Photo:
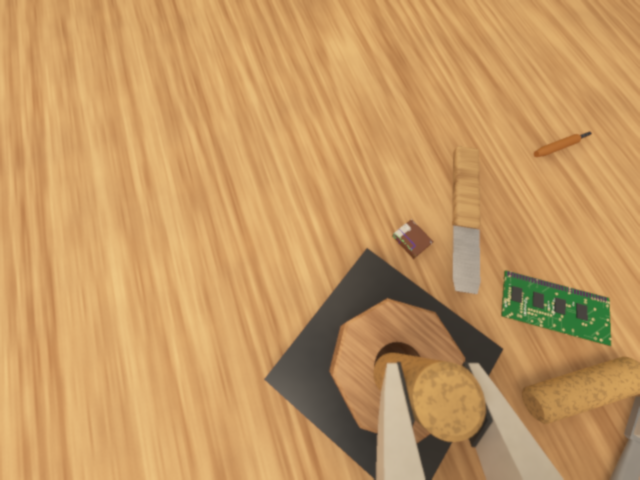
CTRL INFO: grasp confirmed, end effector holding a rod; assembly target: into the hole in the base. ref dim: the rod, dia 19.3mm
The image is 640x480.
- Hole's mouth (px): (399, 368)
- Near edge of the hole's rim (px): (374, 361)
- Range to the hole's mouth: 16.4 cm
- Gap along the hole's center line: 0.4 mm
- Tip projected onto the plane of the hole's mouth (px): (392, 374)
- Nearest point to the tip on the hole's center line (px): (399, 368)

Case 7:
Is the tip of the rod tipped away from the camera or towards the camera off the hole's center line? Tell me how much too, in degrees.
1° away

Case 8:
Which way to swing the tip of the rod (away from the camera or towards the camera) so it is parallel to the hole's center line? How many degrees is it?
1° towards

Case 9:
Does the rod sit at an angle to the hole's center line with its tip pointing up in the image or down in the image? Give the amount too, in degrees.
1° up

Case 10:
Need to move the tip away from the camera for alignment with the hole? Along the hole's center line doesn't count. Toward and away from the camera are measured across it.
Yes

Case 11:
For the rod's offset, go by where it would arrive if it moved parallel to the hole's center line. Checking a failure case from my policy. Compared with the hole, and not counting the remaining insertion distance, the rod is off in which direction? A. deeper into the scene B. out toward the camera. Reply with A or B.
B
